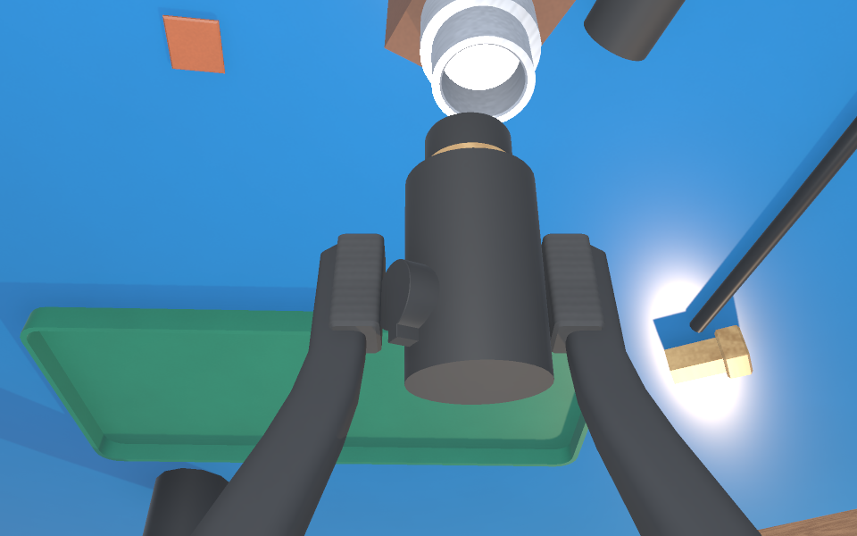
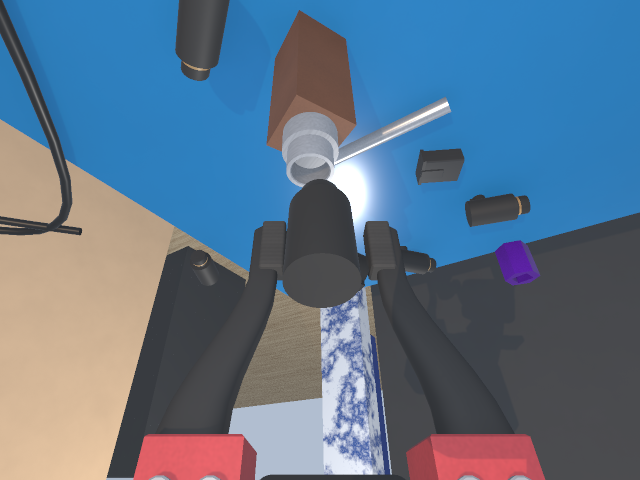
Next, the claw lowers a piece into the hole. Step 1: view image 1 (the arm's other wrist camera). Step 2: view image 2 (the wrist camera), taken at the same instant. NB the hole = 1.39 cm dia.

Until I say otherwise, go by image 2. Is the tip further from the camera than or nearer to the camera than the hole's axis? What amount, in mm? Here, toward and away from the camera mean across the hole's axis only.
Nearer, 1.6 mm
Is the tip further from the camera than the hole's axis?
No
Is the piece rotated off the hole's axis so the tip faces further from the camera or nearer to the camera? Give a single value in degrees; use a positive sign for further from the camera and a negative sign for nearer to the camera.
16
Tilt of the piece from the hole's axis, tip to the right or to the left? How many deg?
0°
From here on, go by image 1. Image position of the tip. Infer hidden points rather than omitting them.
(467, 138)
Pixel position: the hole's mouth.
(483, 83)
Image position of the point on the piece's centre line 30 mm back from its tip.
(475, 317)
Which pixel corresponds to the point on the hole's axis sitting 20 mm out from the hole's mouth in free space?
(490, 159)
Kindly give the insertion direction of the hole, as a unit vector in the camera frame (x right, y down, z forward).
[0.00, -0.73, 0.68]
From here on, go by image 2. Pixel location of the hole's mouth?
(310, 171)
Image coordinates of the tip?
(319, 195)
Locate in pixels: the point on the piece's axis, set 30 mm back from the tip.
(321, 256)
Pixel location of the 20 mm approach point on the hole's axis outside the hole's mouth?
(310, 215)
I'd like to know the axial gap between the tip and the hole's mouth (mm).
12.8 mm
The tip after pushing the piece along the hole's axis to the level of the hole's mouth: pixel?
(318, 168)
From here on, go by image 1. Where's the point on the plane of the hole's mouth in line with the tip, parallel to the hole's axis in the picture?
(464, 92)
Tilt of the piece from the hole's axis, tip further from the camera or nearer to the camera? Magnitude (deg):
Nearer, 16°
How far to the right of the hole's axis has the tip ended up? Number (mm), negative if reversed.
-3.2
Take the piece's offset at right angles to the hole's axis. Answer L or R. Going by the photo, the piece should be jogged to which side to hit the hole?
R
